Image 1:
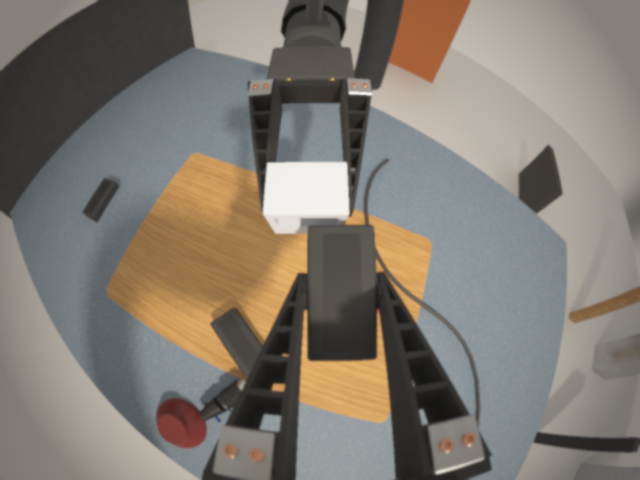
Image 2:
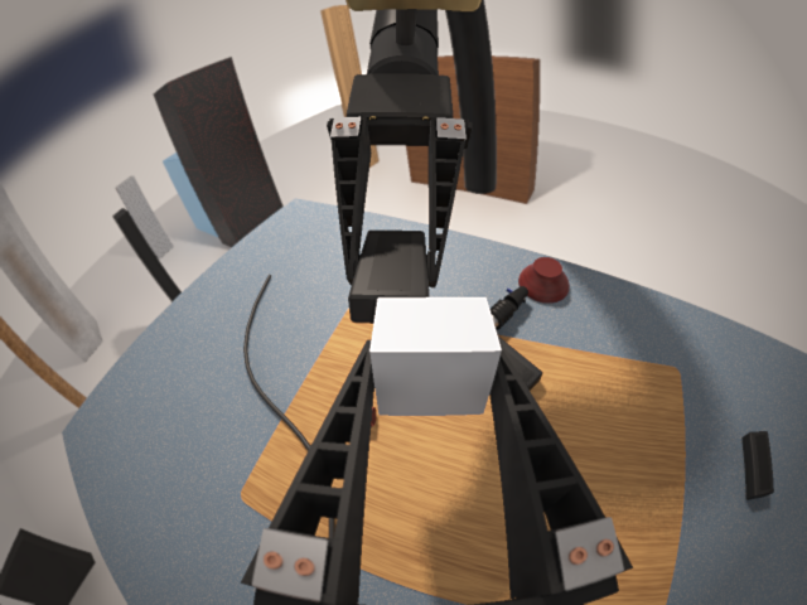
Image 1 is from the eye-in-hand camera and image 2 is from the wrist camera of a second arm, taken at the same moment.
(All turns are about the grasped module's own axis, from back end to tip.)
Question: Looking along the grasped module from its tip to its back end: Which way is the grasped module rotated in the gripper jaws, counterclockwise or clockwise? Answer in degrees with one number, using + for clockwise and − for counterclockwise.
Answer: 0
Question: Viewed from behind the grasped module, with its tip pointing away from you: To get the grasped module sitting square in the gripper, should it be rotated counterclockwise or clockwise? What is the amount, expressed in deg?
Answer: 0 degrees
